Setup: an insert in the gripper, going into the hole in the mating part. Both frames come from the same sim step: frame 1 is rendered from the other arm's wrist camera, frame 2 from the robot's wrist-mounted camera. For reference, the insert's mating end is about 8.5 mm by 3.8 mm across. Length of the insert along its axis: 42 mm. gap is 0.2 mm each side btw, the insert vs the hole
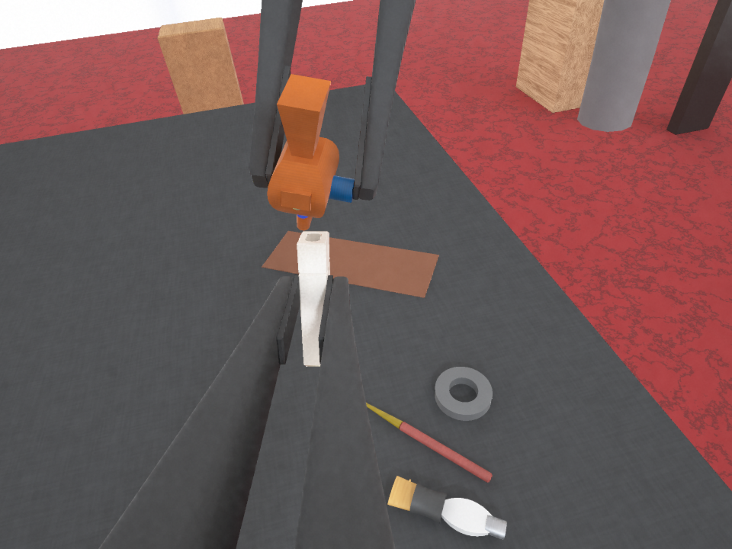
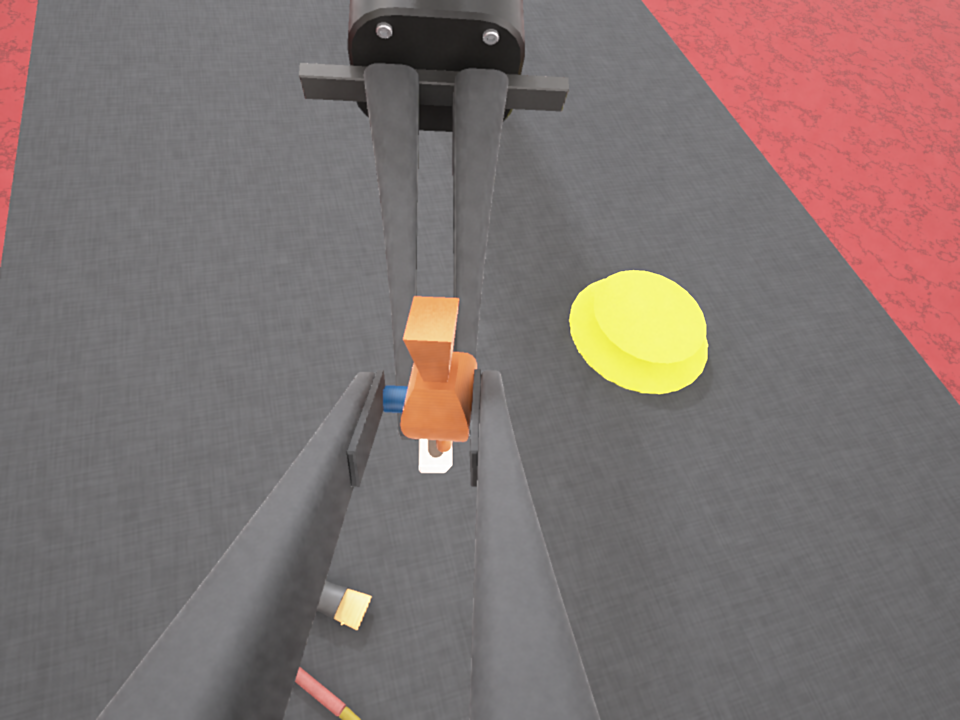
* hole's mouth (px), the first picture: (313, 237)
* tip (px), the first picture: (305, 220)
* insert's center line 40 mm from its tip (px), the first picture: (304, 101)
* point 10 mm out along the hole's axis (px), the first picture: (312, 204)
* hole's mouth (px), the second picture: (435, 441)
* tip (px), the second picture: (445, 439)
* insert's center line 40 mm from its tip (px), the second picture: (432, 326)
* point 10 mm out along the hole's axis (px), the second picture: (436, 437)
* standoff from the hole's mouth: 5 mm
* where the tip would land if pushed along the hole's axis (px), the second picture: (444, 441)
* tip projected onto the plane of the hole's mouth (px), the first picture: (305, 236)
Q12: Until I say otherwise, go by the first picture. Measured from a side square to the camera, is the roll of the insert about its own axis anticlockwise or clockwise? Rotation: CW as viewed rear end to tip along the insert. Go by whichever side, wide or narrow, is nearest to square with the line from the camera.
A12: clockwise
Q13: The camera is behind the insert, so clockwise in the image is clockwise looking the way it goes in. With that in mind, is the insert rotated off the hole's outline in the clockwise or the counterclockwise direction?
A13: It's rotated off in the clockwise direction.
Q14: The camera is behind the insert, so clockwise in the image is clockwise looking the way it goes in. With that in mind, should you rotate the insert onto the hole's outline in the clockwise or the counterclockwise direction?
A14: Rotate it in the counterclockwise direction.
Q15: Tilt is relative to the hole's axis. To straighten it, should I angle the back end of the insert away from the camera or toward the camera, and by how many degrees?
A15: Away from the camera, 31 degrees
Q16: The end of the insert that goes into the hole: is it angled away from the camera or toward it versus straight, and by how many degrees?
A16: Away from the camera, 31°
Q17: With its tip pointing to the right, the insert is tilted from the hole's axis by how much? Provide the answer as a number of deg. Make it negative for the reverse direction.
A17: -2
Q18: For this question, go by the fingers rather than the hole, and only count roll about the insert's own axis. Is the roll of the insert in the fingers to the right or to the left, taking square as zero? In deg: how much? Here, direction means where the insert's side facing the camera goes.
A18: left, 5 deg
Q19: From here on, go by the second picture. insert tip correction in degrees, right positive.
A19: -6
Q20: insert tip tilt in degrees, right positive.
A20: 6
